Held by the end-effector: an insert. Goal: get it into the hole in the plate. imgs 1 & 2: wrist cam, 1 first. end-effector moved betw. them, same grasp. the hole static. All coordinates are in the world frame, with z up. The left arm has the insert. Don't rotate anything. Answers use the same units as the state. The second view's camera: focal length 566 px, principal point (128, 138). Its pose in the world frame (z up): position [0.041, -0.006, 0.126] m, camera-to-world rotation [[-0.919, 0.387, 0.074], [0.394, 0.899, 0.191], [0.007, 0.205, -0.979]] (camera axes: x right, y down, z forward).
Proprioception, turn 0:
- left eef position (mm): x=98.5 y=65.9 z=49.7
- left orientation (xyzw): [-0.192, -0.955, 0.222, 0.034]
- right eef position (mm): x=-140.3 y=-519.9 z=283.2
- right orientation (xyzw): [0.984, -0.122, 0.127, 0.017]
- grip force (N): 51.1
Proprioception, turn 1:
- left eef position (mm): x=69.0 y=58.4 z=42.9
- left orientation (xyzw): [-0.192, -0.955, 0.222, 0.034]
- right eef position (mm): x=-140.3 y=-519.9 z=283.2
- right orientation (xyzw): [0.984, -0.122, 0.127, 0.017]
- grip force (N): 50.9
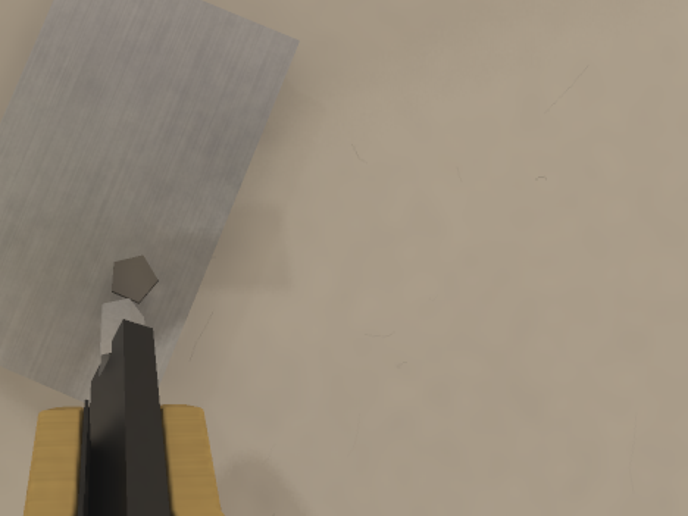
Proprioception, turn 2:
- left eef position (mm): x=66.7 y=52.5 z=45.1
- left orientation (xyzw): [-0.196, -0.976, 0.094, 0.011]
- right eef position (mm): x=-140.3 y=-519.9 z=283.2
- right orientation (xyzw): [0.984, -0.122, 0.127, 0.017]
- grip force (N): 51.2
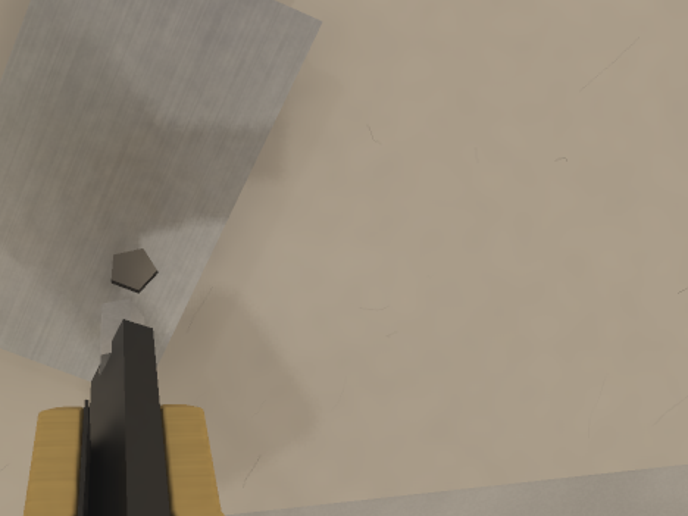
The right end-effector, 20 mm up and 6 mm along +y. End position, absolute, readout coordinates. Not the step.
x=-140.3 y=-513.9 z=303.2
